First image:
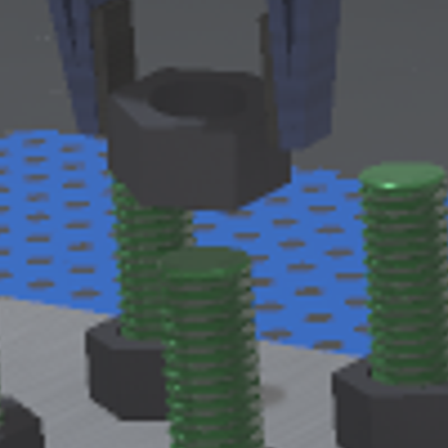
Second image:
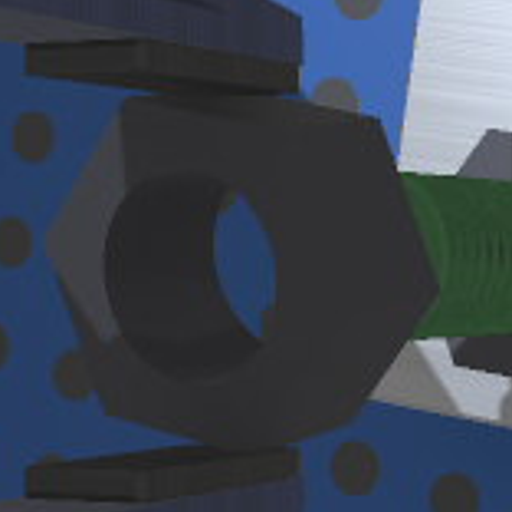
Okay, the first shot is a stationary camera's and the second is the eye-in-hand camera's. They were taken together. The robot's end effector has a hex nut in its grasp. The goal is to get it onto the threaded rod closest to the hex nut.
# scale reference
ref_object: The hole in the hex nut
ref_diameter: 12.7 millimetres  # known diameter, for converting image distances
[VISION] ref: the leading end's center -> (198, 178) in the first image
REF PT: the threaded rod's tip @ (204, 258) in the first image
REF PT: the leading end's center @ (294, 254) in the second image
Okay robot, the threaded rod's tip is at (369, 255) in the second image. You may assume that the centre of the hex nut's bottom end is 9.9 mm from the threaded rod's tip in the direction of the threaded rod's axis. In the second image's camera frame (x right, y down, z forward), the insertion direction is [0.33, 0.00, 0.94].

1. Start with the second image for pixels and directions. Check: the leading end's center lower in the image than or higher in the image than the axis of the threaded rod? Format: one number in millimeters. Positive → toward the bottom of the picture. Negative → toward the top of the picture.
0.0
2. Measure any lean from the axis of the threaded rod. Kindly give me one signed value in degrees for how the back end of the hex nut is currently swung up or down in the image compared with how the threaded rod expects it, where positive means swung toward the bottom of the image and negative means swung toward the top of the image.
+7.9°
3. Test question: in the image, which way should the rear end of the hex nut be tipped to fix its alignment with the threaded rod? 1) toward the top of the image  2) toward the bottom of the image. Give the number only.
1
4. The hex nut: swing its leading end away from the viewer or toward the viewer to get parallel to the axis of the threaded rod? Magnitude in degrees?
away, 6.3 degrees
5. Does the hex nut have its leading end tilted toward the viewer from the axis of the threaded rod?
yes
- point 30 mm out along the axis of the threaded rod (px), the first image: (186, 15)
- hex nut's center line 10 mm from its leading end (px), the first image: (199, 101)
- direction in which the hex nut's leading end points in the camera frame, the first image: [0.02, 0.97, 0.24]
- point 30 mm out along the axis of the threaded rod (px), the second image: (96, 251)
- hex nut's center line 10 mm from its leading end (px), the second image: (190, 276)
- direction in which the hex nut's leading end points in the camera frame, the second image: [0.43, -0.13, 0.89]
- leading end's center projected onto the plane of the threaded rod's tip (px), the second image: (371, 255)
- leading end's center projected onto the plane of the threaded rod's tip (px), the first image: (204, 258)
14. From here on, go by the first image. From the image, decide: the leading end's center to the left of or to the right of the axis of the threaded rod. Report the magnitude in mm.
right, 0.1 mm
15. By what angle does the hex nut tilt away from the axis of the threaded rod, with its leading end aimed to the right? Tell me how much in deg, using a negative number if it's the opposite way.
-3.9
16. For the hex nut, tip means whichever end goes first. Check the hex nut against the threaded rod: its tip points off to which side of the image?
Left
